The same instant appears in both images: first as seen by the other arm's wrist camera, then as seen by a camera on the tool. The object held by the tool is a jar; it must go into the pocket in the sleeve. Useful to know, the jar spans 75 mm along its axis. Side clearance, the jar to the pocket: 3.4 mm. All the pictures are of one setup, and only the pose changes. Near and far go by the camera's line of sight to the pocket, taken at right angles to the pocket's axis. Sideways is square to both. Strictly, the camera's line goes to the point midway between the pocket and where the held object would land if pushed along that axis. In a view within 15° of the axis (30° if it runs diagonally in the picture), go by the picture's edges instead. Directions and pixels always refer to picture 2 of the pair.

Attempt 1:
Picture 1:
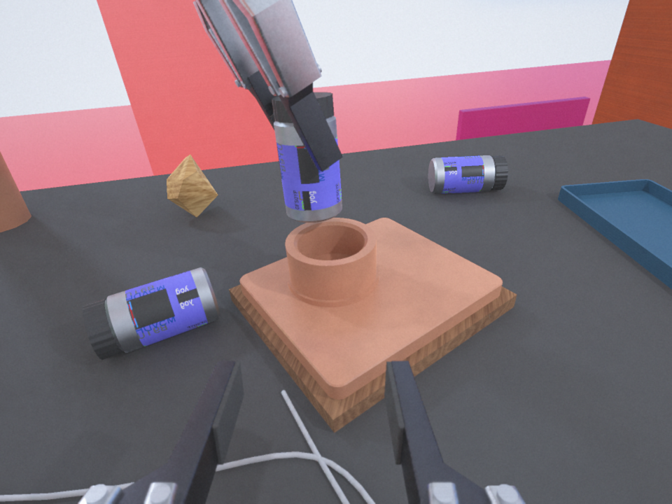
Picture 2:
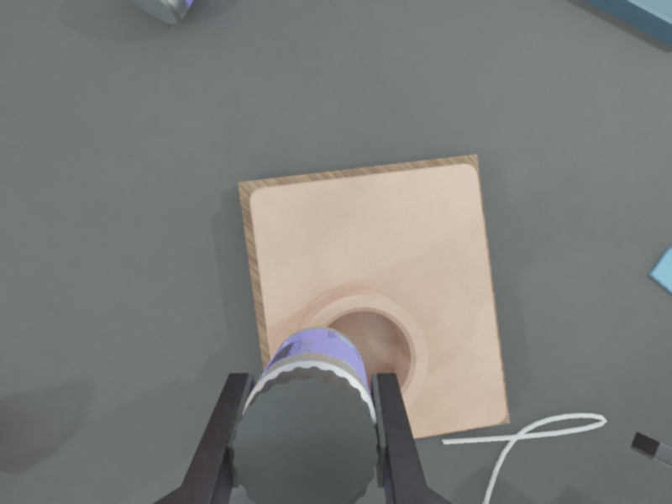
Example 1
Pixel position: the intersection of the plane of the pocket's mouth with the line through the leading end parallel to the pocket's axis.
(317, 363)

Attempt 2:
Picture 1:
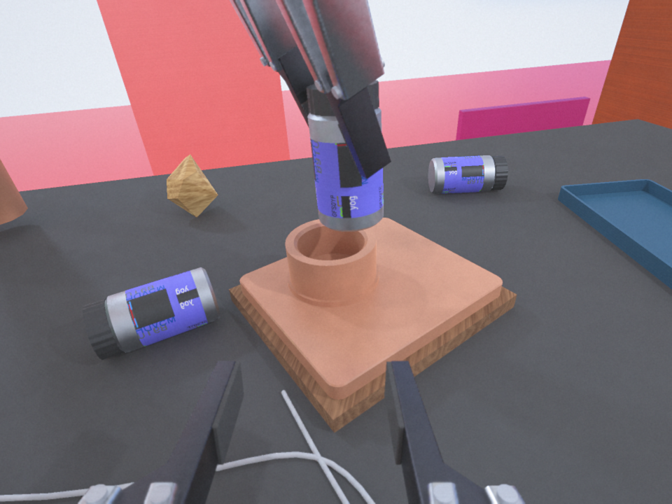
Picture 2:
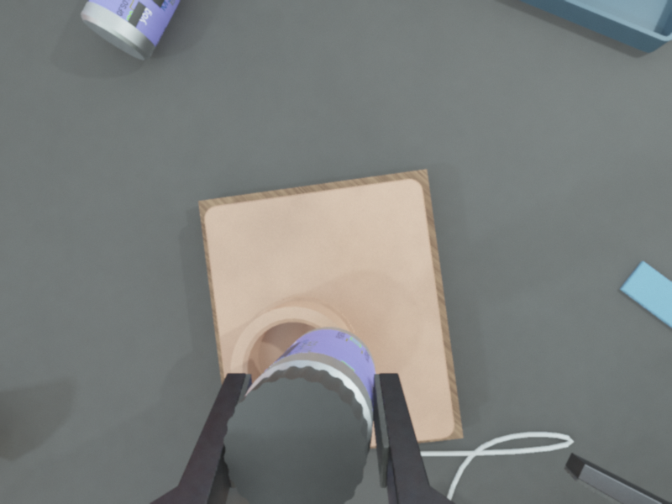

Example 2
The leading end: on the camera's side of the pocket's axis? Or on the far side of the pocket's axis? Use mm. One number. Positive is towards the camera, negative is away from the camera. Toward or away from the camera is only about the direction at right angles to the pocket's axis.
12.2

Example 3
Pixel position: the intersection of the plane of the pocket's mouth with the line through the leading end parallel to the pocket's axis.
(333, 358)

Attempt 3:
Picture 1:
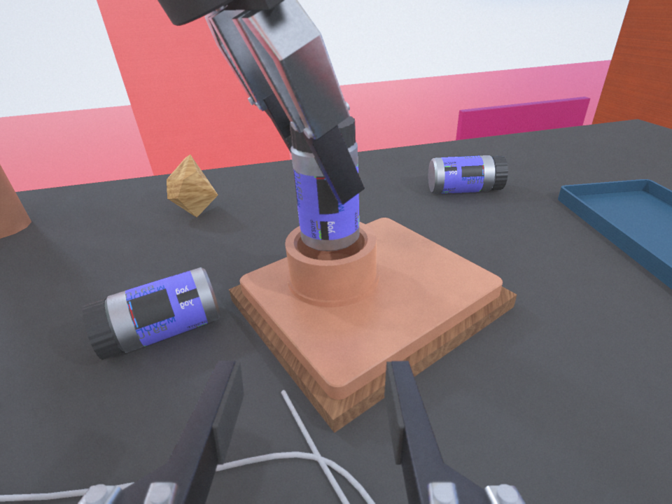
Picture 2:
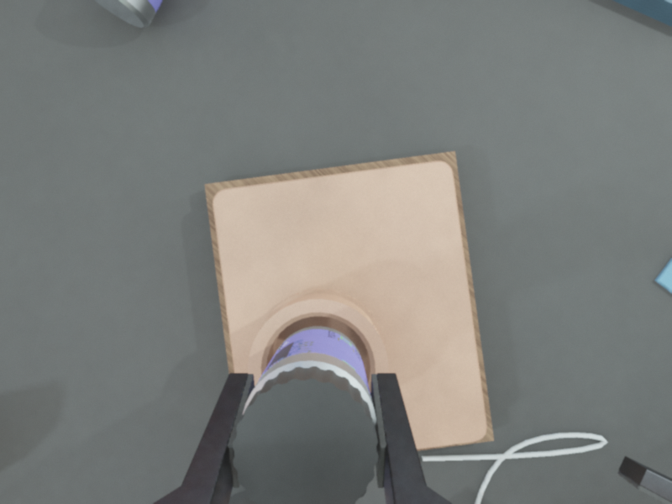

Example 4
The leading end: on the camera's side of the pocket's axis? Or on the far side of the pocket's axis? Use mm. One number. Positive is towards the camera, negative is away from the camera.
0.0

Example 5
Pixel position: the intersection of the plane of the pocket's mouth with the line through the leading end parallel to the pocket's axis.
(318, 369)

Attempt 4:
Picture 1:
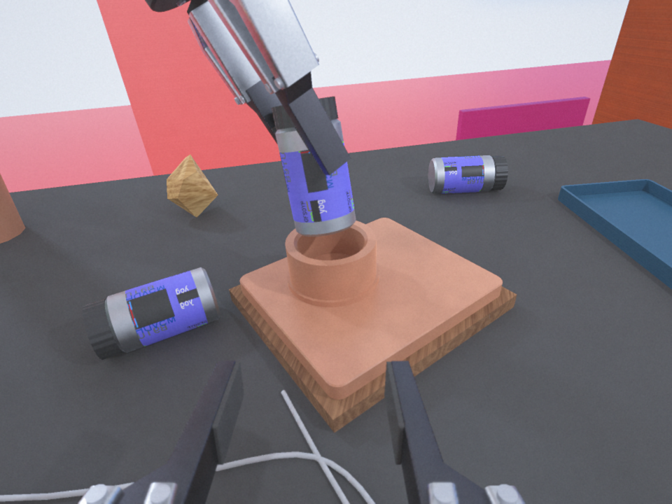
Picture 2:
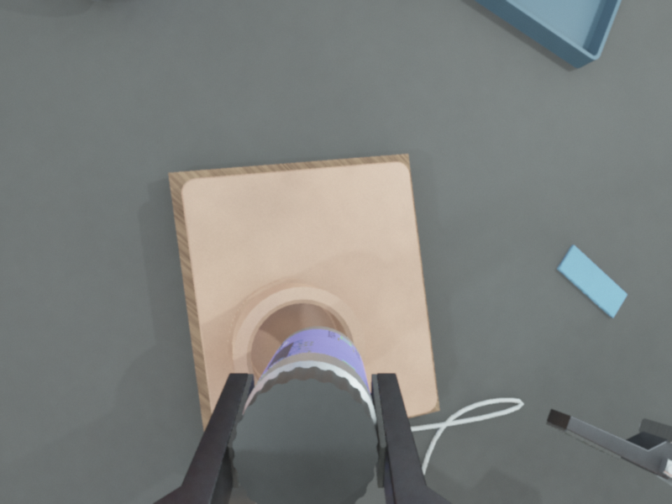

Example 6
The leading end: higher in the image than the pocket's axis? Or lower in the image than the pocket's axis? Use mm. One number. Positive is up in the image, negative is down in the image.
-4.6

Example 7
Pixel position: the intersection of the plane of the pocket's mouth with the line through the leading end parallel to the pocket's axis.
(312, 363)

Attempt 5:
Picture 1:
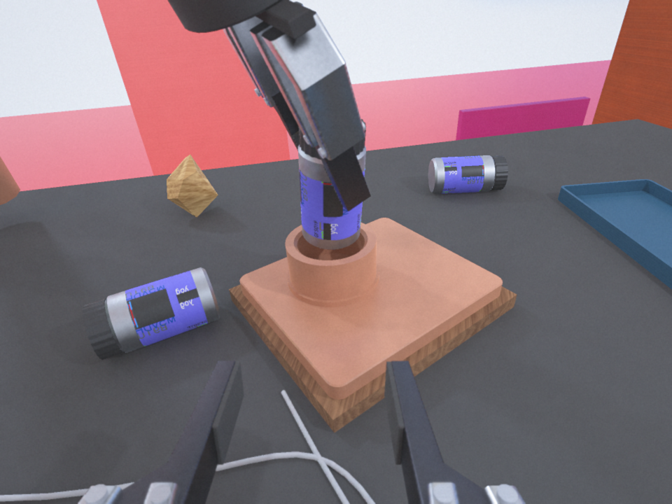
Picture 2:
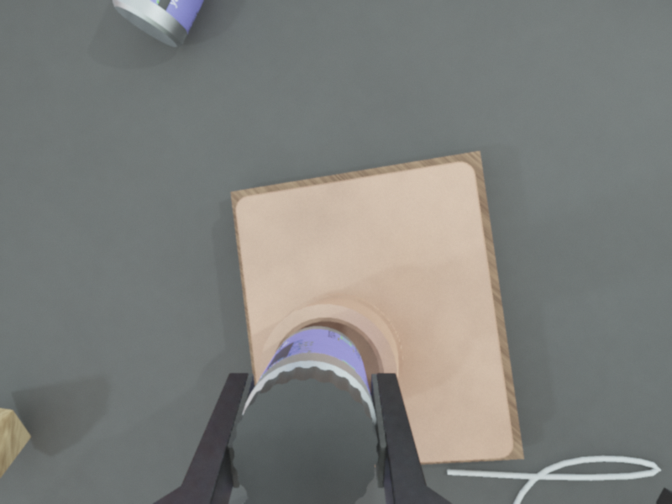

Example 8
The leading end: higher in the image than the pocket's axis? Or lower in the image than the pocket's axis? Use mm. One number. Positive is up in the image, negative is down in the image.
2.2

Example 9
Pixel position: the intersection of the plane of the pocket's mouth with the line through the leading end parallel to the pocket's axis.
(319, 369)
